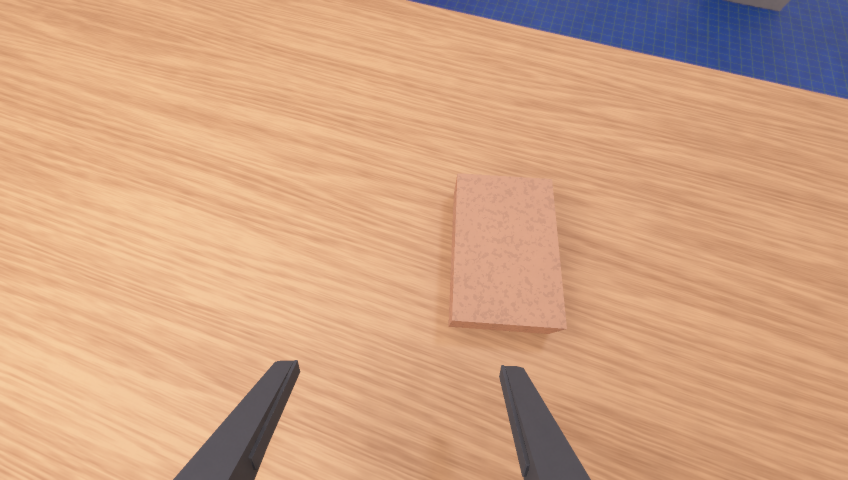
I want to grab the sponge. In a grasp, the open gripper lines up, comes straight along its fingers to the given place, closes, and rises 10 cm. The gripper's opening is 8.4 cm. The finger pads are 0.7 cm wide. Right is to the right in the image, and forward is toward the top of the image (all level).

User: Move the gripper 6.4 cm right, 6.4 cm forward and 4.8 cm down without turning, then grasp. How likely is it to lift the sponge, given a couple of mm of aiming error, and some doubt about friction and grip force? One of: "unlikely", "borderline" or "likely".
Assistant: borderline

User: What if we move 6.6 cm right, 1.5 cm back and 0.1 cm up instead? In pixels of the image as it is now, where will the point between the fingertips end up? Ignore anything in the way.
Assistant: (563, 410)

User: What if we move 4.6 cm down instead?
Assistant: (405, 368)

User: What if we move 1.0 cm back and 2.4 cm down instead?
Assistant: (402, 390)

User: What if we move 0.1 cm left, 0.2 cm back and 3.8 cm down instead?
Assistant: (403, 372)

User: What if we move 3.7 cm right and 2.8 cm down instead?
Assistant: (476, 368)
